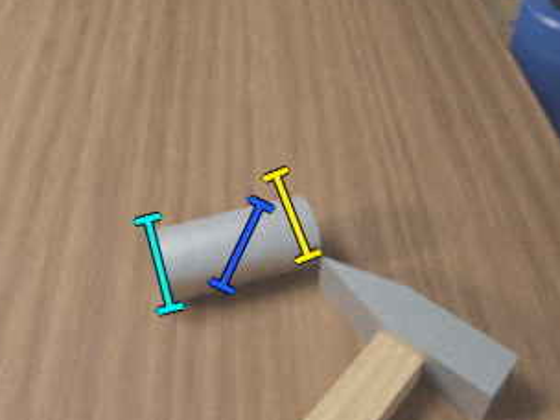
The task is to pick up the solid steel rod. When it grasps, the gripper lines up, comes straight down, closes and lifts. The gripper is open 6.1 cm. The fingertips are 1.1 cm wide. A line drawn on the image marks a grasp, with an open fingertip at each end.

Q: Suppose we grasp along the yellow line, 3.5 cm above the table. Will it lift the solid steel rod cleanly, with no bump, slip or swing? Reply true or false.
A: false
